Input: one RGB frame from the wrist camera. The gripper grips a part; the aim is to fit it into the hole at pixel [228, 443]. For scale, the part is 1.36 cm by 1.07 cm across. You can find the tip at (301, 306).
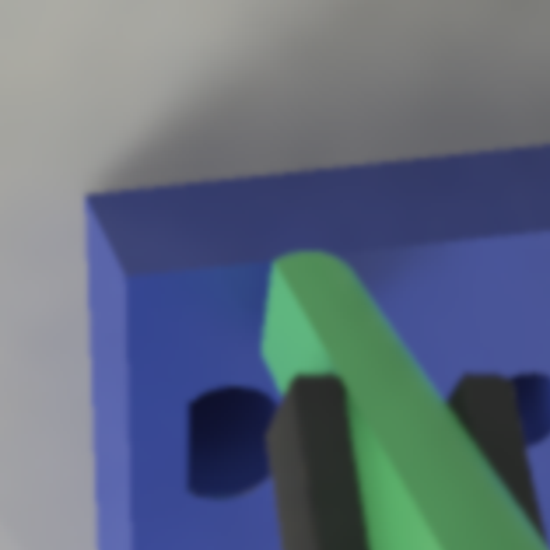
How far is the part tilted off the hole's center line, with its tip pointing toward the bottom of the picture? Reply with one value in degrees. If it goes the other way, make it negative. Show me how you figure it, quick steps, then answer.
Tip at (301, 306)
50 mm back along its center line: (433, 534)
If it were straight, that would be at (469, 531)
The difference has a component of 2.3 px toward the bottom of the picture
At about 10.32 px/mm, that's 2.3 / 10.32 = 0.2 mm
Its tail end leans asin(0.2 / 50) = 0° that way
Answer: 0

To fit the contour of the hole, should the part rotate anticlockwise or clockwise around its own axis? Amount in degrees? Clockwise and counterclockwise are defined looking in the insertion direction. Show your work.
Across its tip, its midline runs from (254, 306) to (347, 307)
Matched to the hole, that would run from (254, 310) to (347, 303)
So it's rolled about 5° clockwise
Answer: Anticlockwise, 5°

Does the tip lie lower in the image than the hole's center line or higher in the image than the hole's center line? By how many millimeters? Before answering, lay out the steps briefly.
Tip at (301, 306), hole at (228, 443)
Gap along the axis ≈ 3.1 mm
Pushed straight in, it lands at (293, 296)
Its miss has a component of 147.0 px toward the top of the picture
Scale that way ≈ 7.62 px/mm
Offset = 147.0 / 7.62 = 19.3 mm
Answer: Higher, 19.3 mm

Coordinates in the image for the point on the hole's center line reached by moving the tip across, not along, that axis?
(234, 455)

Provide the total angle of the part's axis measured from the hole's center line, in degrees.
4°
